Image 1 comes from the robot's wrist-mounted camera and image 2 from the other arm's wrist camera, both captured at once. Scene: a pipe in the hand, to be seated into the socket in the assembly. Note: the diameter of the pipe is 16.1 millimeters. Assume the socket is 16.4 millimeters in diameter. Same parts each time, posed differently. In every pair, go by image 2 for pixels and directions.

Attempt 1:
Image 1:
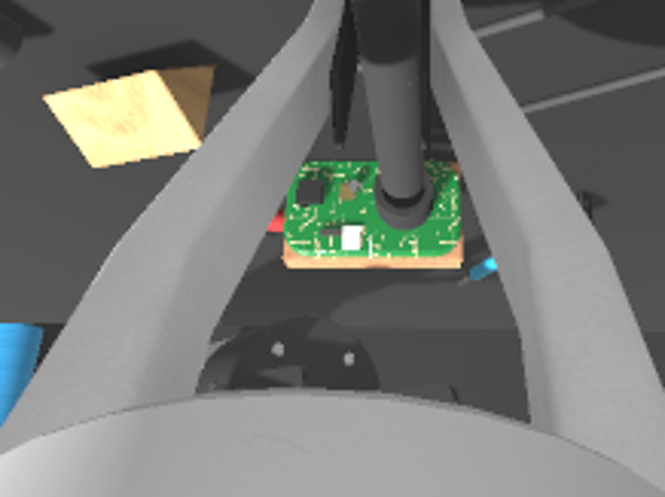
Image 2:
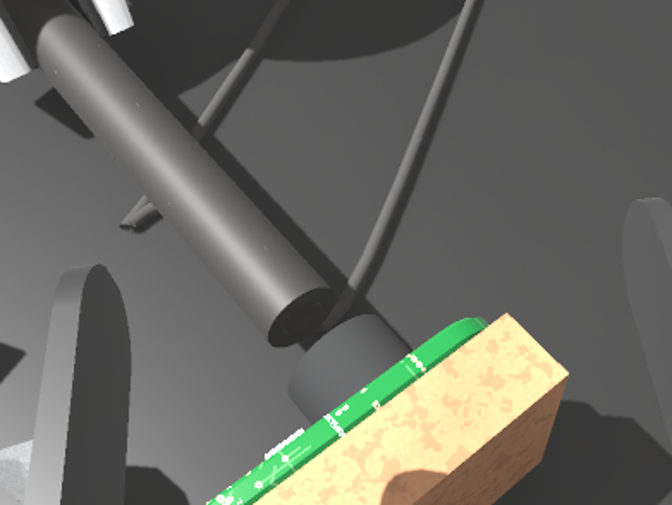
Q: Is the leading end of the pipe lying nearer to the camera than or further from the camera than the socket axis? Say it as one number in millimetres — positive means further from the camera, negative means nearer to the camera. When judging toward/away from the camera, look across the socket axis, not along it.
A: 0.0

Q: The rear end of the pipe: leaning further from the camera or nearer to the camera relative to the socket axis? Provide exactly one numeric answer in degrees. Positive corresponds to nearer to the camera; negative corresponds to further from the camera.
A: 0.0

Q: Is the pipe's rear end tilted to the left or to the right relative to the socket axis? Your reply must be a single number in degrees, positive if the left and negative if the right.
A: 0.0

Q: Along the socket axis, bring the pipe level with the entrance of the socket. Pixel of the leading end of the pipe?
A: (336, 357)

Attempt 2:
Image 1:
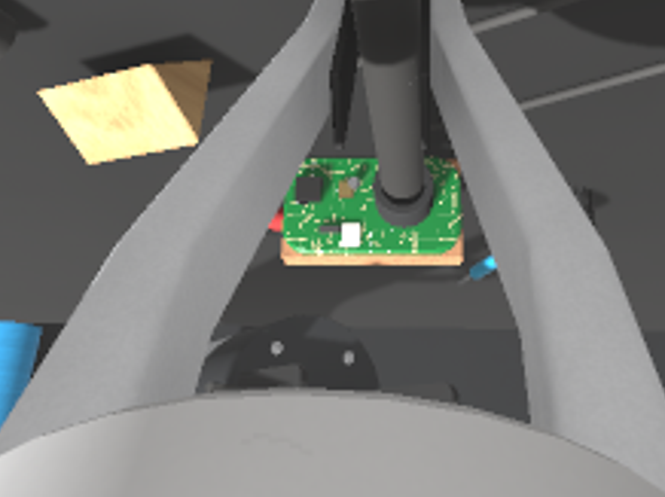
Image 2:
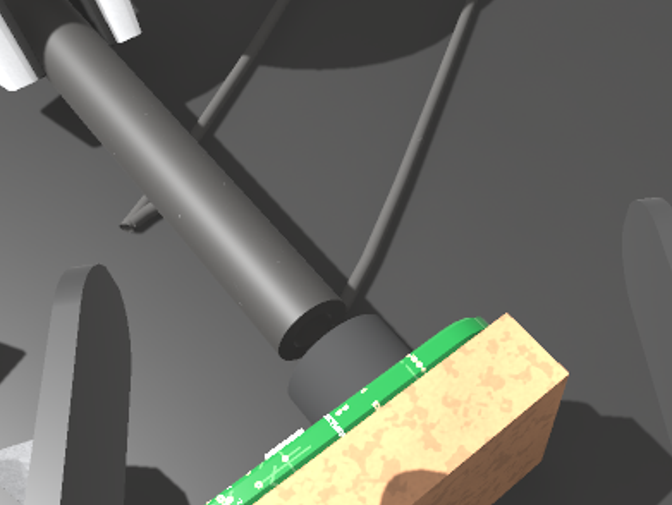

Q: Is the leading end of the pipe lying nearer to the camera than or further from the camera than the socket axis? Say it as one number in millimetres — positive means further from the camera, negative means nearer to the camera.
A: 0.1

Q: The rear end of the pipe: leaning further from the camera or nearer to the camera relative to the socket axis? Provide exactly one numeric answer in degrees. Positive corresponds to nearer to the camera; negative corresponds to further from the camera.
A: 0.0

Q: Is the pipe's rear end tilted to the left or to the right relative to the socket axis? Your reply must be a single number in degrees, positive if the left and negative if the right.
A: 0.0

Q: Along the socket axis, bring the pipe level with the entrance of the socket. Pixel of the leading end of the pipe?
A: (336, 357)

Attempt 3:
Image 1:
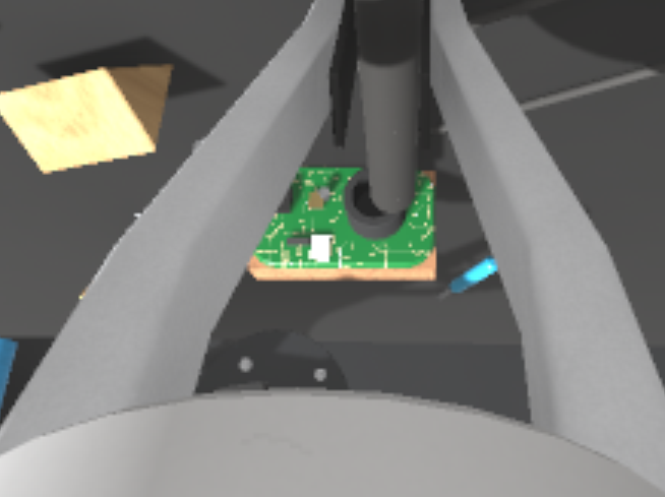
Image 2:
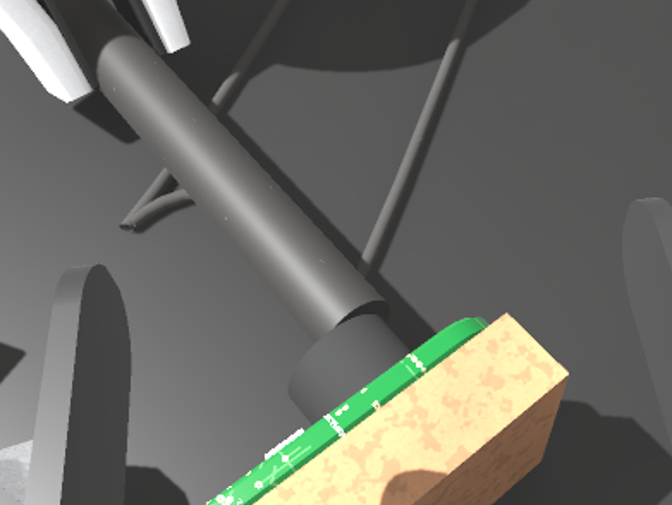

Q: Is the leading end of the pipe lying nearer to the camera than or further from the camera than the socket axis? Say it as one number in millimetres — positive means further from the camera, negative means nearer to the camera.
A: 2.4

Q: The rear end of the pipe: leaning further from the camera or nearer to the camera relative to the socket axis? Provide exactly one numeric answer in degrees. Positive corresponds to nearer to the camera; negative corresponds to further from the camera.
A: -2.5

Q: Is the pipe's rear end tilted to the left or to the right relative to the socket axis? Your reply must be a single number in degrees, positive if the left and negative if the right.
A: -0.7

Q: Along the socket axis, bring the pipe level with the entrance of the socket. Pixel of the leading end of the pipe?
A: (364, 339)

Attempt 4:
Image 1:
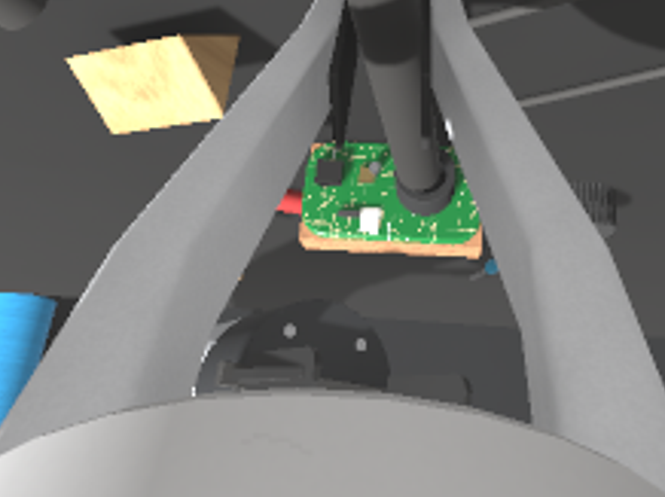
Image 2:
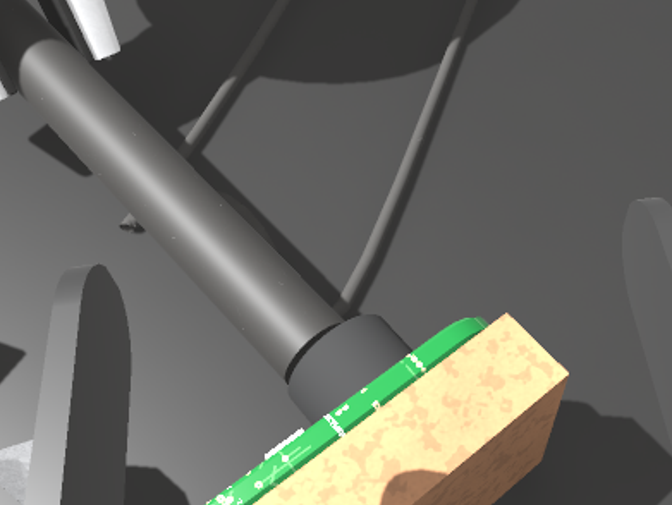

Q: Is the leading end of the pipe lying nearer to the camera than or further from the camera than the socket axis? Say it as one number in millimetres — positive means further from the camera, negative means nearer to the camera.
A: -0.7

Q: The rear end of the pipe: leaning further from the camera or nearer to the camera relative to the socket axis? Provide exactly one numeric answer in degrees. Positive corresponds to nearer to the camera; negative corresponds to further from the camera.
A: 2.4

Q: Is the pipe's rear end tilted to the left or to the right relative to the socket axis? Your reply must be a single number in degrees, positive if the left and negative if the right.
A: 2.6

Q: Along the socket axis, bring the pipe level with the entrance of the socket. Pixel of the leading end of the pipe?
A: (326, 364)

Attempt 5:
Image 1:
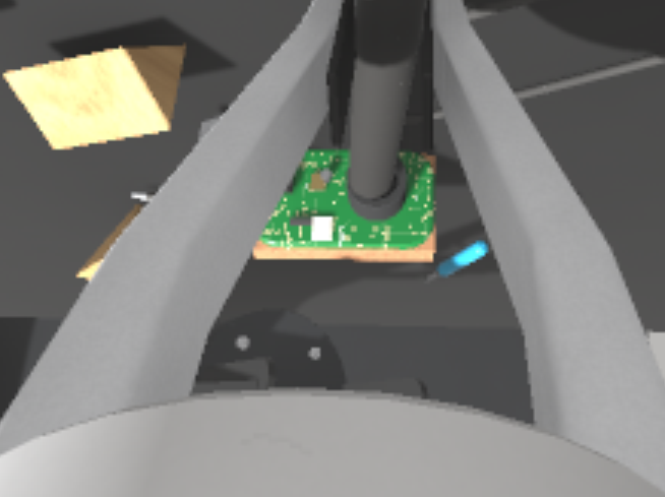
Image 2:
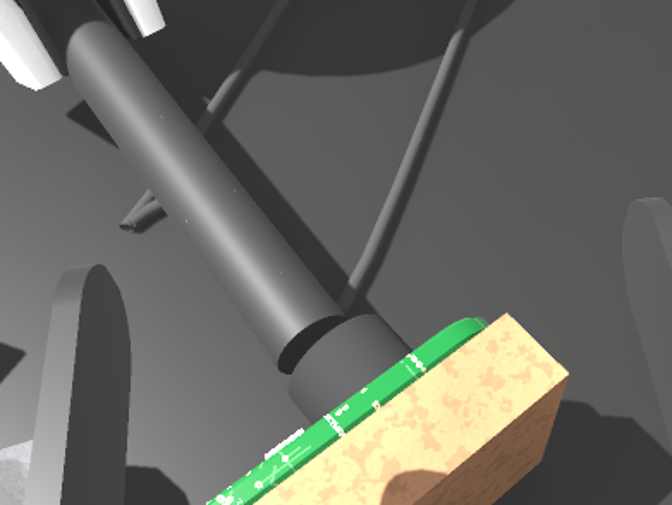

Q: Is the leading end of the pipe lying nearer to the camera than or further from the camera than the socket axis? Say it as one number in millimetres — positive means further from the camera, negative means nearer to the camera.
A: -1.7

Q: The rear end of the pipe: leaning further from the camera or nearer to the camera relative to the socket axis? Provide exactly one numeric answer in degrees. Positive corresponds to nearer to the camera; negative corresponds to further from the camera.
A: -0.9

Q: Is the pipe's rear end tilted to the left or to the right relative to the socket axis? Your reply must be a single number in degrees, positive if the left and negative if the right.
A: -3.4

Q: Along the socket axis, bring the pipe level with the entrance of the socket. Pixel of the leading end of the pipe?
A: (327, 360)

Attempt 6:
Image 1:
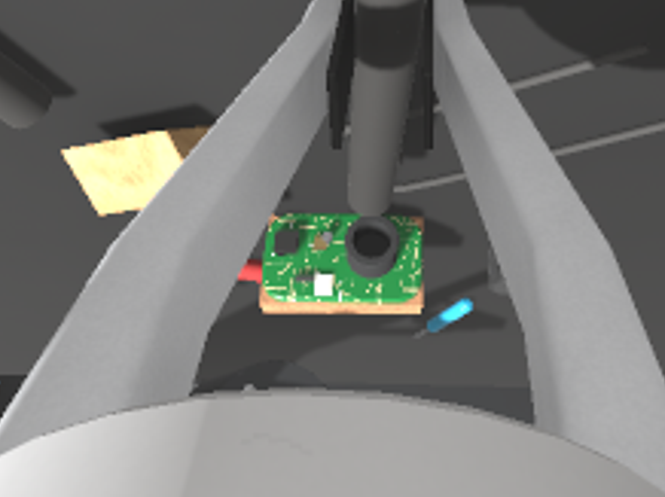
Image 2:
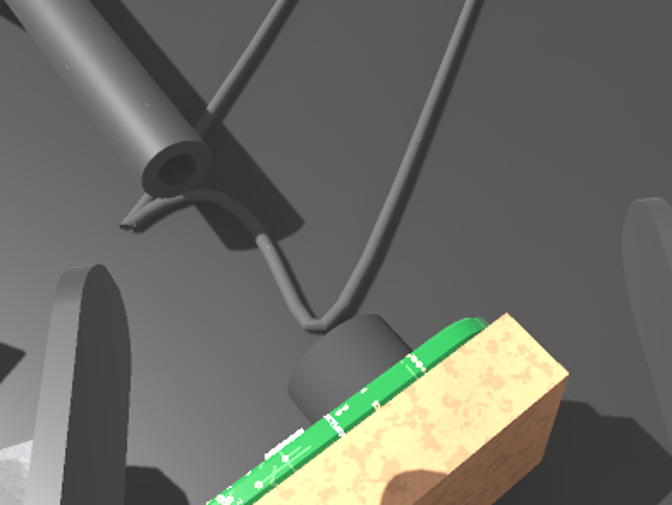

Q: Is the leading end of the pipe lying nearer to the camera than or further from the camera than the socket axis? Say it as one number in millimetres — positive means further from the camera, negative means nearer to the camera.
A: -4.2

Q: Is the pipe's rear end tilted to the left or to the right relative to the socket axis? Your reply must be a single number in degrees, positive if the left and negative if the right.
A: -2.8

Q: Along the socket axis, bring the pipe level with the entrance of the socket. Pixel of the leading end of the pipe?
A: (333, 347)
